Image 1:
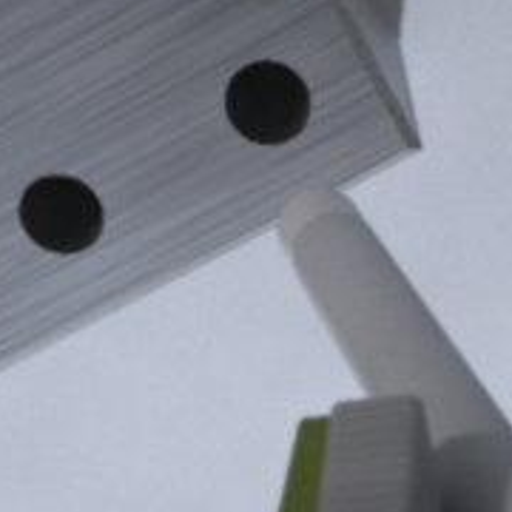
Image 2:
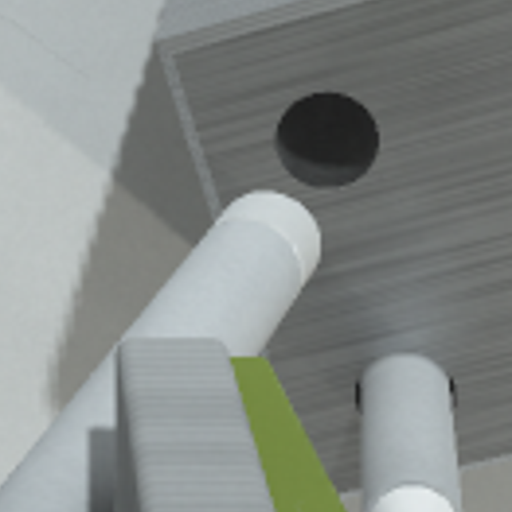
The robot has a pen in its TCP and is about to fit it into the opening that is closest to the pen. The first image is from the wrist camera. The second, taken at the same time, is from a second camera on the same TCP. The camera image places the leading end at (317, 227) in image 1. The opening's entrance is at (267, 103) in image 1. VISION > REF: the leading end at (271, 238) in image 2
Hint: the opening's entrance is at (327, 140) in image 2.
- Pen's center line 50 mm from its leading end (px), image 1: (454, 439)
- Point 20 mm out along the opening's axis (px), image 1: (268, 162)
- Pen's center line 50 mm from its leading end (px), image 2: (102, 468)
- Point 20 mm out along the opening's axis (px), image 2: (325, 205)
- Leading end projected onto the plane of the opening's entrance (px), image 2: (281, 118)
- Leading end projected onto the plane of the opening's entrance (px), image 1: (309, 115)

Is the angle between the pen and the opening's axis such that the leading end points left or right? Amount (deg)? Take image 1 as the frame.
Left, 12°

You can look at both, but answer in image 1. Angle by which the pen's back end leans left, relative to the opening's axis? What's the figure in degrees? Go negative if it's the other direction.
-12

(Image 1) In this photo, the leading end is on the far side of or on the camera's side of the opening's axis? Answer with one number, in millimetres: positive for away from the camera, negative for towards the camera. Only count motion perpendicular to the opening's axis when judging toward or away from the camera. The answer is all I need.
2

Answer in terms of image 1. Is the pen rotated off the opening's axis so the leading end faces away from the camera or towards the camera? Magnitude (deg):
Away, 1°

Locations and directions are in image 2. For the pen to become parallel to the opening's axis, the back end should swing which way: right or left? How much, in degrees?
Right, 12°

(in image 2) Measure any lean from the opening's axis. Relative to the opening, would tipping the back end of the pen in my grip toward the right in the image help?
Yes

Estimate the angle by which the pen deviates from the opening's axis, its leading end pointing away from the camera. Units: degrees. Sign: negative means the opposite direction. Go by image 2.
1
